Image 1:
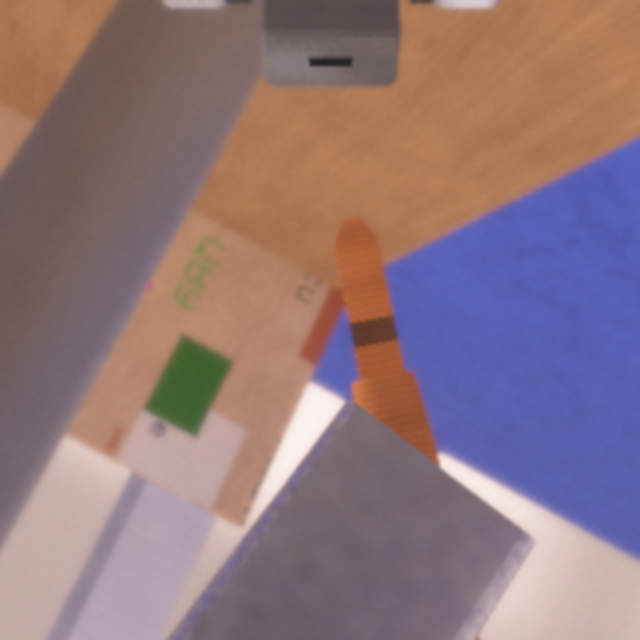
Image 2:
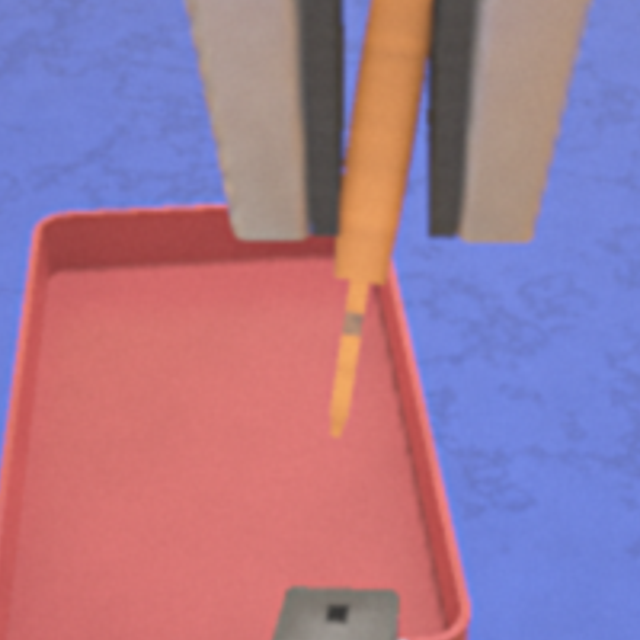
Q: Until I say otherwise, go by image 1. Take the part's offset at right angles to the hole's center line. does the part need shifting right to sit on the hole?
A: no

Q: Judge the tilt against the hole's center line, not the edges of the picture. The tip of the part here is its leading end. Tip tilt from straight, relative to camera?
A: 7.6° toward the camera.

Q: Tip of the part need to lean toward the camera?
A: No

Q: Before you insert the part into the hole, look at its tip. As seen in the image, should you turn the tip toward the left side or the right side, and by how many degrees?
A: The right side, 10.6 degrees

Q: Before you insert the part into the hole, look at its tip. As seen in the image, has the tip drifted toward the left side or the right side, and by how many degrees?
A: The left side, 10.6 degrees

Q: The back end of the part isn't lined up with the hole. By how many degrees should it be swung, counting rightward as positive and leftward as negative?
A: -10.6°
